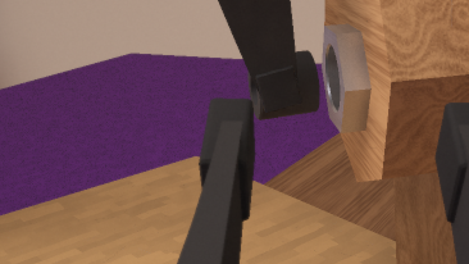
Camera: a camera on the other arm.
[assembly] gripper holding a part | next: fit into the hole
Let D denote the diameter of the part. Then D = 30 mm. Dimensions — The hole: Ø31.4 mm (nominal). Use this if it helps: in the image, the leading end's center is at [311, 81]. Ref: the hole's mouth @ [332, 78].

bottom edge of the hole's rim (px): [335, 110]
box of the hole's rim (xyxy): [325, 45, 339, 110]
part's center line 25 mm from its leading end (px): [260, 88]
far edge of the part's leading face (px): [303, 81]
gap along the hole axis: 9.7 mm
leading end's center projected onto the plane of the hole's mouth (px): [330, 79]
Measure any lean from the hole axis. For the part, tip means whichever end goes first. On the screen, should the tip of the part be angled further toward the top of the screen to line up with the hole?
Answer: No
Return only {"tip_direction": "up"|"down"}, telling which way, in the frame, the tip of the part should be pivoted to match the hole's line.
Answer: {"tip_direction": "down"}
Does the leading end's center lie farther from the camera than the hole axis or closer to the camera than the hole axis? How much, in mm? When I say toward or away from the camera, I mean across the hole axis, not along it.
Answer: Can't tell exactly from this view: probably between 5.0 mm closer and 9.0 mm farther. I'd look again from closer, or from another side.
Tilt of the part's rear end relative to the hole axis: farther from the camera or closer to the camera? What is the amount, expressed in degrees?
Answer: closer, 5 degrees
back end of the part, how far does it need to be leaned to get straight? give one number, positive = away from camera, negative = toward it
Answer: +5°
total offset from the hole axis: 4.8 mm
